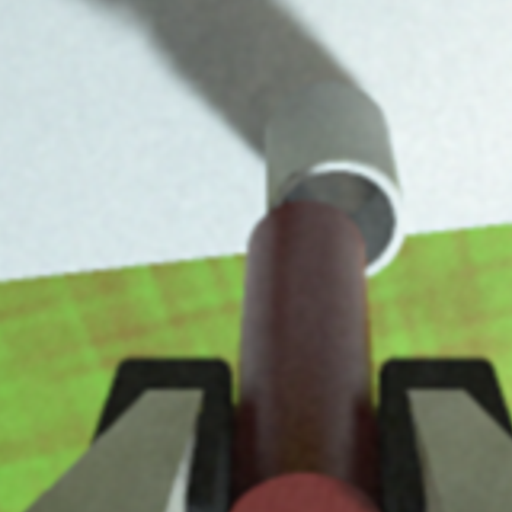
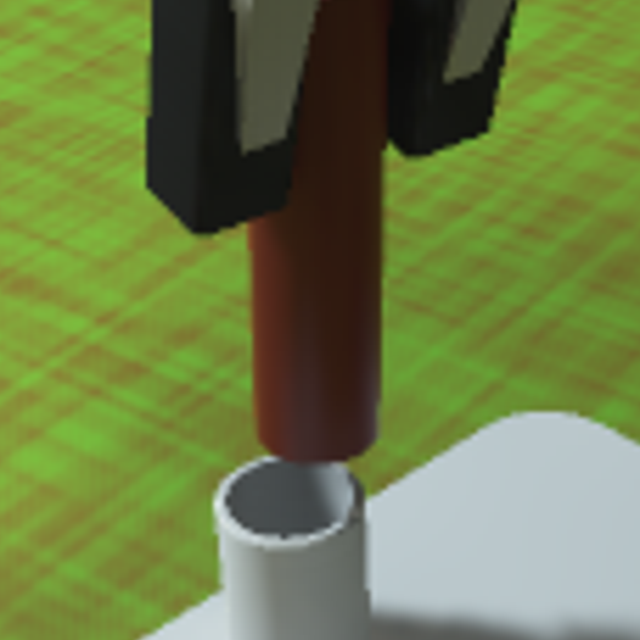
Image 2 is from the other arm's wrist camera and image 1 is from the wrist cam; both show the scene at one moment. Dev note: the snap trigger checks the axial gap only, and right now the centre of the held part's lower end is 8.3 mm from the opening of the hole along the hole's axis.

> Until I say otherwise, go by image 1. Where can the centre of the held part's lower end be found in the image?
(305, 254)
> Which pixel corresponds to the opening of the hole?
(336, 224)
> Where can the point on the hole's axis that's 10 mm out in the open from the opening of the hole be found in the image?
(340, 264)
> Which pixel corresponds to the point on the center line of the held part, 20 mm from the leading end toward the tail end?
(305, 340)
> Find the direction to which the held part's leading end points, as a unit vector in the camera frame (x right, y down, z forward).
[0.00, -0.55, 0.84]
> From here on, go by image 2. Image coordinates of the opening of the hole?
(289, 497)
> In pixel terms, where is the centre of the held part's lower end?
(317, 427)
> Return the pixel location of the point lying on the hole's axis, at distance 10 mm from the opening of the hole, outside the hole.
(284, 426)
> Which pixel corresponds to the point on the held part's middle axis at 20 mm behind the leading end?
(316, 274)
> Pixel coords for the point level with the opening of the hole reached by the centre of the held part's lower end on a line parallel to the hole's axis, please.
(320, 485)
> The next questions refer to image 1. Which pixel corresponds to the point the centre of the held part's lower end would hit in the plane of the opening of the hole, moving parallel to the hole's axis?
(303, 221)
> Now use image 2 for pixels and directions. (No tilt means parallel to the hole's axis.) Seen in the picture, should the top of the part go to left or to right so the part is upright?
left
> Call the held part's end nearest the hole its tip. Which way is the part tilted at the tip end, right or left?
Left
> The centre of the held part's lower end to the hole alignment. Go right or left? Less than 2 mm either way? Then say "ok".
Left
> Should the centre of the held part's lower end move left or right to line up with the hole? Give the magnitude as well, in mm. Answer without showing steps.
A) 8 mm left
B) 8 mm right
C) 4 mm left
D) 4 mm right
C
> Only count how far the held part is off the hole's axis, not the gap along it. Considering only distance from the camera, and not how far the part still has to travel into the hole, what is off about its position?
It is too far from the camera
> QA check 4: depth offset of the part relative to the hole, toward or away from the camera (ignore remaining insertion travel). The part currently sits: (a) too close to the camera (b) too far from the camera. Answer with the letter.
b
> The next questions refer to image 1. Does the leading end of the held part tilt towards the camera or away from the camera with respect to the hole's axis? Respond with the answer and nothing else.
Away
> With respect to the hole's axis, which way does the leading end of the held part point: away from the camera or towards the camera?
Away
